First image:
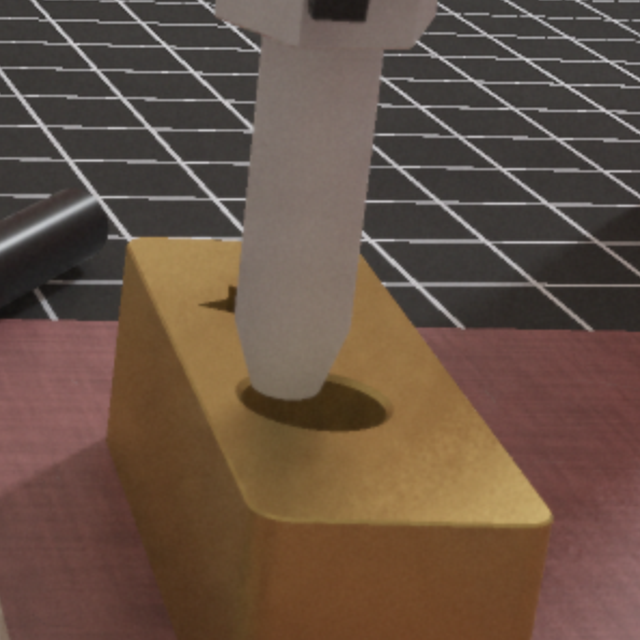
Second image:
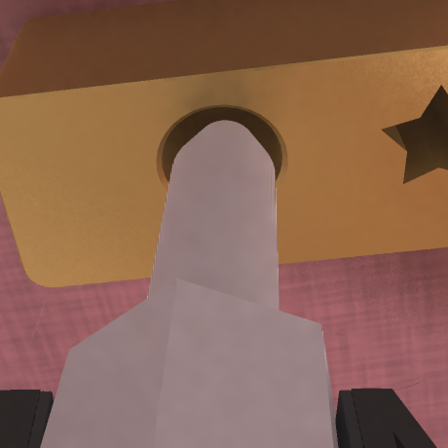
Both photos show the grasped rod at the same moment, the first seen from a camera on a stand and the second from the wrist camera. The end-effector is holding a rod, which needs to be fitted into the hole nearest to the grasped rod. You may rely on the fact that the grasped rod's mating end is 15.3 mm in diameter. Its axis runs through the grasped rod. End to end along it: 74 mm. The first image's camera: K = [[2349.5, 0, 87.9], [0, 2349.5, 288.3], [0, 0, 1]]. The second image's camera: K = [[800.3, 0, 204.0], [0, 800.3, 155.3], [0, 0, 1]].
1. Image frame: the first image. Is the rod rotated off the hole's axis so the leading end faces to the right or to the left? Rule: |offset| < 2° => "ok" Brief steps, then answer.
Leading end at [285, 384]
30 mm back along its center line: [308, 174]
If it were straight, that would be at [314, 169]
The difference has a component of 4.7 px to the left
At about 7.8 px/mm, that's 4.7 / 7.8 = 0.6 mm
Its back end leans asin(0.6 / 30) = 1° that way, so its leading end points to the right
Answer: ok
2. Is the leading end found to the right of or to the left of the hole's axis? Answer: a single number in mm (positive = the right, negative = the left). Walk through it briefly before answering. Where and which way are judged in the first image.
Leading end at [285, 384], hole at [314, 399]
Gap along the axis ≈ 1.7 mm
Pushed straight in, it lands at [283, 395]
Its miss has a component of 30.8 px to the left
Scale that way ≈ 7.52 px/mm
Offset = 30.8 / 7.52 = 4.1 mm
Answer: -4.1
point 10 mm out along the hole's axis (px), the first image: [324, 329]
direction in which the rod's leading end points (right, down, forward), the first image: [-0.07, 0.91, 0.40]
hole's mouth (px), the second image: [222, 163]
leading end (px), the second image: [225, 146]
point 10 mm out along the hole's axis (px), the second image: [223, 198]
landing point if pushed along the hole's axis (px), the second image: [225, 141]
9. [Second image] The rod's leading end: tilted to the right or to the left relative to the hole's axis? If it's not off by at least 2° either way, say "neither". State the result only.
right
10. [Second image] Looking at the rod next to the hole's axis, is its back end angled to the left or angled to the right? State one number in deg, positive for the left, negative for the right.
4
